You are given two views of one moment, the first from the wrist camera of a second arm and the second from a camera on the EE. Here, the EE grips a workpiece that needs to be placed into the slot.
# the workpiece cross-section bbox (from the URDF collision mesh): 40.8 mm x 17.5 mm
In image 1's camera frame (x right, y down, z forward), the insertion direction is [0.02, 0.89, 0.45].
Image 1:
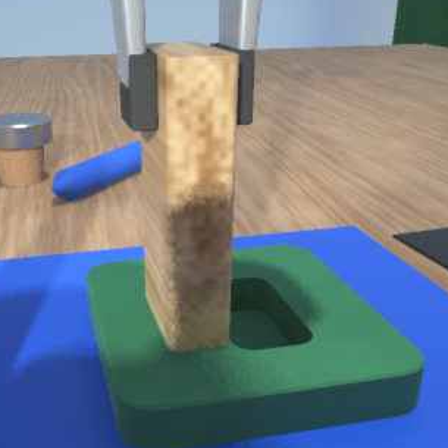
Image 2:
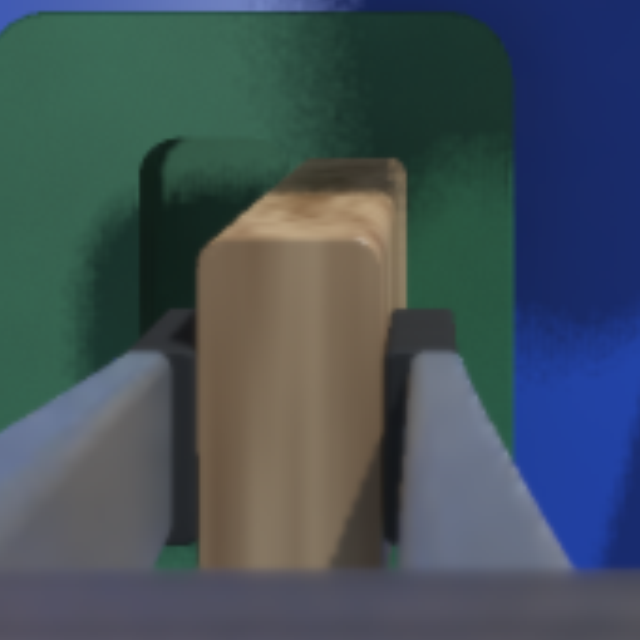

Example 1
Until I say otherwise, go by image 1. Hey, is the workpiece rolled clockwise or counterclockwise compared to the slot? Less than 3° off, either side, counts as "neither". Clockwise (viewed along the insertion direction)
neither
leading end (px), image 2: (351, 285)
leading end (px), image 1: (184, 317)
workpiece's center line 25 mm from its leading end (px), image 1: (184, 240)

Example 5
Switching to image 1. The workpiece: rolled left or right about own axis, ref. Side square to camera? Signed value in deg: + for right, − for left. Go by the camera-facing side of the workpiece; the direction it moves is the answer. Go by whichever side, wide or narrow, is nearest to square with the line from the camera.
13.5
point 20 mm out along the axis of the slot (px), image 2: (189, 315)
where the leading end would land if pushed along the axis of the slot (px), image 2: (351, 284)
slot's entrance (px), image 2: (215, 287)
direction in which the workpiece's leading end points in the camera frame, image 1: [0.01, 0.90, 0.45]
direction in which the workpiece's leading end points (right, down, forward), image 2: [0.01, -0.01, 1.00]
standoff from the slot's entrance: 0.4 mm

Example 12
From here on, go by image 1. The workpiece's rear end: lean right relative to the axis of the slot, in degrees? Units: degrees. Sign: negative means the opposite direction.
0.5
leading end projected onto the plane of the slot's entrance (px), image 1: (184, 318)
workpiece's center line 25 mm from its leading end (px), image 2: (337, 322)
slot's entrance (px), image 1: (252, 309)

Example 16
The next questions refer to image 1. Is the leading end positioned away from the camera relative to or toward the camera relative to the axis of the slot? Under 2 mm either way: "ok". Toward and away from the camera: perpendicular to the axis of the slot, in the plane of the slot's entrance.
toward
